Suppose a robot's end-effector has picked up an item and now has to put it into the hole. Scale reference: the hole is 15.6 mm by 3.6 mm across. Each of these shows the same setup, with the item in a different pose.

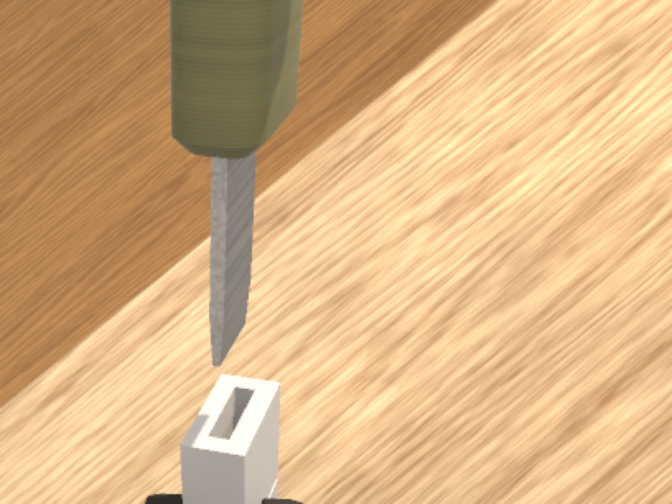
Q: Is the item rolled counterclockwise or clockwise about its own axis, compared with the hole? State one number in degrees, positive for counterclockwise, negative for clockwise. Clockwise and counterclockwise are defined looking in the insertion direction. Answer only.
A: 0

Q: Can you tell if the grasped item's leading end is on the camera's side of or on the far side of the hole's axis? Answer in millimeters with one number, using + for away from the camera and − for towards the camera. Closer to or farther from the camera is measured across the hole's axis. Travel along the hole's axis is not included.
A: -5.2

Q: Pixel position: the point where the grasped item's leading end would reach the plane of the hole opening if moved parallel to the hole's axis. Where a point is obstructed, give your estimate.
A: (230, 429)

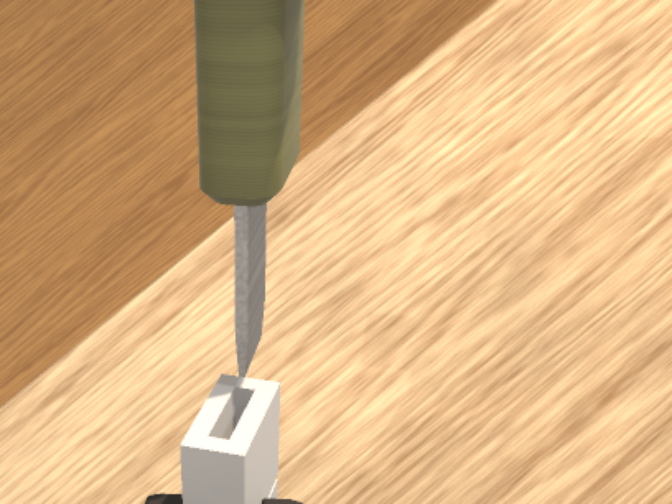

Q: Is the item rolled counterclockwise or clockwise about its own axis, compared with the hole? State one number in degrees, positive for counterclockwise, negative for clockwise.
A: 3

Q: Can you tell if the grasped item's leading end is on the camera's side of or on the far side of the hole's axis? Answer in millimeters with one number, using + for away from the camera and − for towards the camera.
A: 14.0

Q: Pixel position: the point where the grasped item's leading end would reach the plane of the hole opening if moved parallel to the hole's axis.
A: (250, 369)

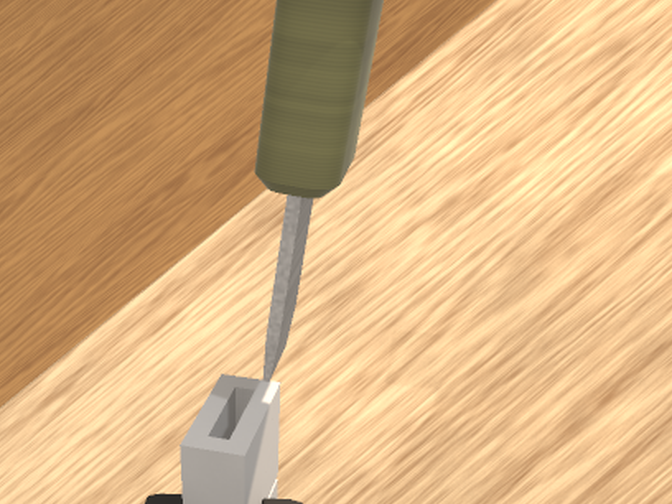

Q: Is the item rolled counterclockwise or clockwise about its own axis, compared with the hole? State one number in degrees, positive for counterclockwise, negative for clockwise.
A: 2

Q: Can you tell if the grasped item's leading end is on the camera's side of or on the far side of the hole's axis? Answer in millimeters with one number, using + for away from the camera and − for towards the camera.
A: 7.5

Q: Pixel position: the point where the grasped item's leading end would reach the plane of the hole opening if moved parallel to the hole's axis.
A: (274, 388)

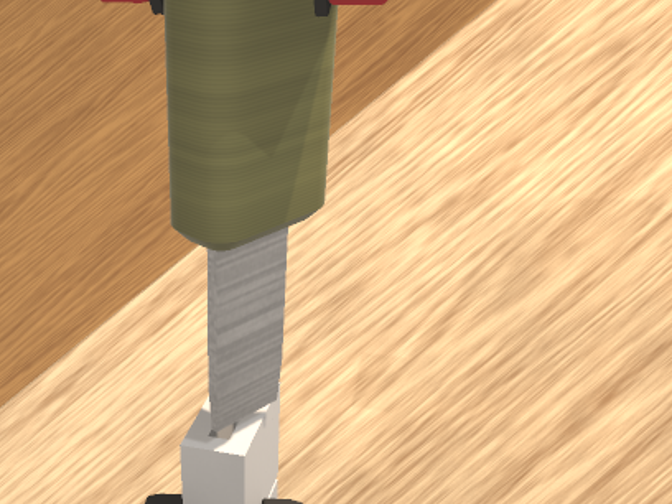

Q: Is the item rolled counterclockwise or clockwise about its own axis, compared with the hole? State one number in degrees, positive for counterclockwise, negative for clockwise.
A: -29

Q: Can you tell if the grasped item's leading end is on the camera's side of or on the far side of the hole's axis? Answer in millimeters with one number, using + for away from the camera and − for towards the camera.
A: -4.6

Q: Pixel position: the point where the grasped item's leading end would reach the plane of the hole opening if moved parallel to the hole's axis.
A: (245, 427)

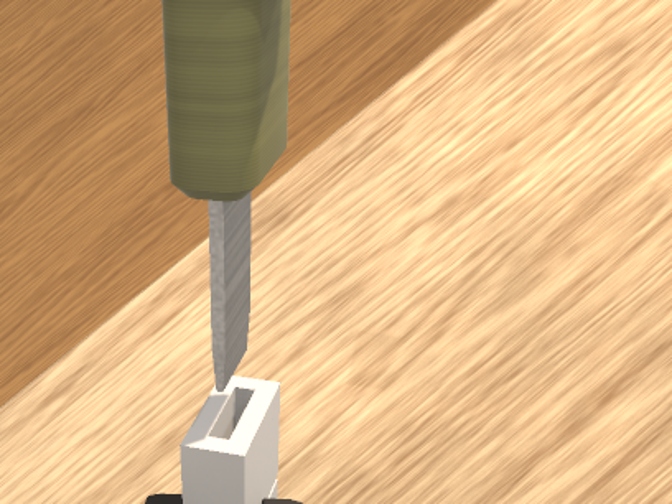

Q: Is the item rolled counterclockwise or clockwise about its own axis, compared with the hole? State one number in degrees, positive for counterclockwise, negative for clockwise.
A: 0

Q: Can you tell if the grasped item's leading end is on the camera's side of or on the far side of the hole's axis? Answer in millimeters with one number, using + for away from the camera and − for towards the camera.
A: 0.0

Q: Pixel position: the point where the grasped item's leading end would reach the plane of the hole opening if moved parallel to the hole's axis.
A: (232, 412)

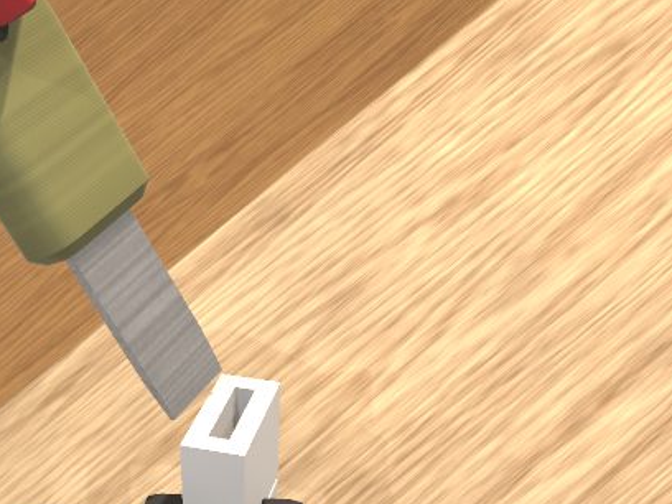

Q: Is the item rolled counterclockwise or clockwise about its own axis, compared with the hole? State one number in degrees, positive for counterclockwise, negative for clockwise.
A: -21

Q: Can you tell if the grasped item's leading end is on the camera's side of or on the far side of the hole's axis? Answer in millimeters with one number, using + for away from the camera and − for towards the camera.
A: 1.6

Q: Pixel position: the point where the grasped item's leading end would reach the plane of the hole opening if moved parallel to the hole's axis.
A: (197, 407)

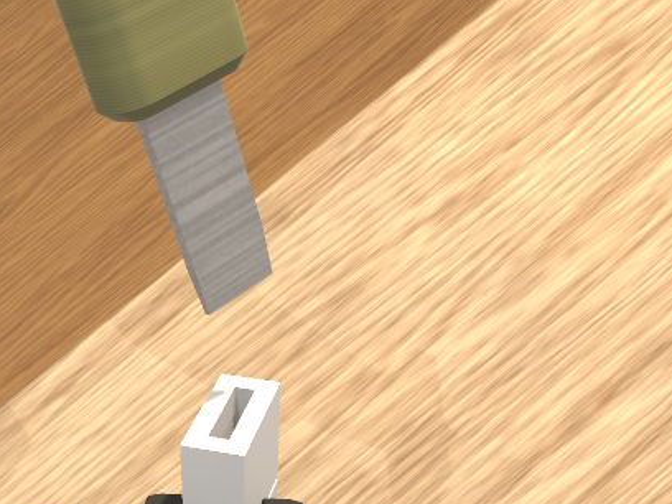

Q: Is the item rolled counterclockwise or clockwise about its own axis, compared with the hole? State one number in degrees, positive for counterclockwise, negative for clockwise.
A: -33

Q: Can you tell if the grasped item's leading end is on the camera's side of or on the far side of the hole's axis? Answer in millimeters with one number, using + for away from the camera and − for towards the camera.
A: 4.5

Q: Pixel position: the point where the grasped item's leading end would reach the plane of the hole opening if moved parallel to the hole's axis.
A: (239, 397)

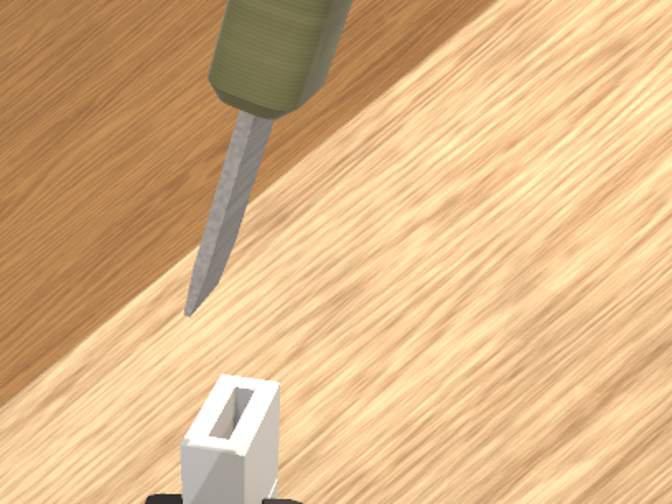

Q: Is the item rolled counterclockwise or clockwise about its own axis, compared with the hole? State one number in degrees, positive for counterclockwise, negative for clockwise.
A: -1

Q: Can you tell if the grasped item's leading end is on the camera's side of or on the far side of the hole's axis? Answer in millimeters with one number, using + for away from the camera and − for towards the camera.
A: 1.0

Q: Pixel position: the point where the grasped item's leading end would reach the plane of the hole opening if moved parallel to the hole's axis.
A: (204, 409)
